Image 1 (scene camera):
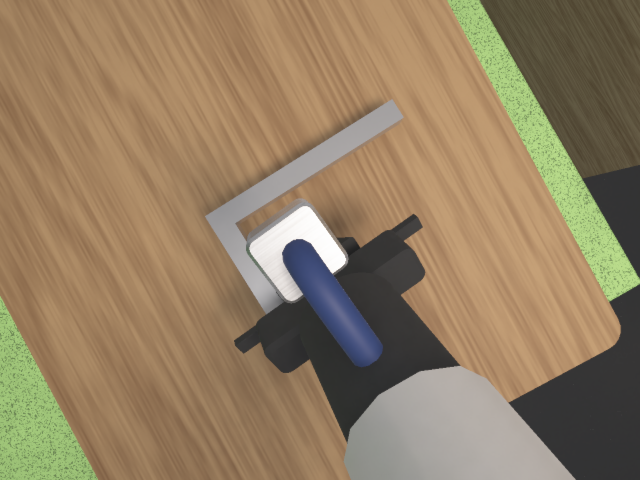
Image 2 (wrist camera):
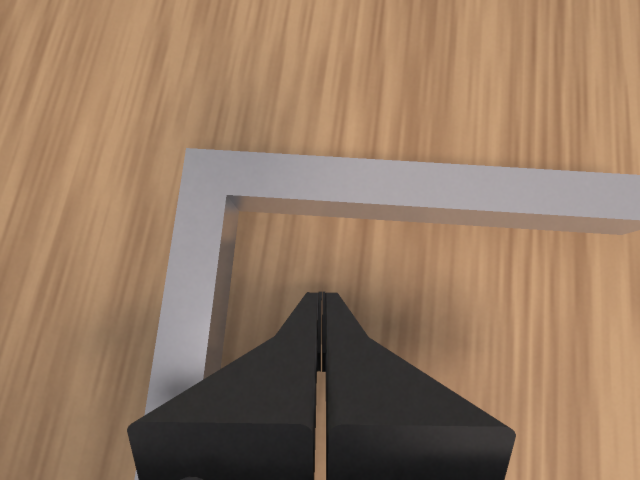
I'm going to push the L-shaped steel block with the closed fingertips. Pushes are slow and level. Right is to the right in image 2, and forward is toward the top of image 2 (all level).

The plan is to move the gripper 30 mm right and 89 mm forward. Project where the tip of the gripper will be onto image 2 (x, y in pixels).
(403, 54)

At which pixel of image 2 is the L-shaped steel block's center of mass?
(339, 239)

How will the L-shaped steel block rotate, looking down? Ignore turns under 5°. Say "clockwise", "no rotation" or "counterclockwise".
no rotation
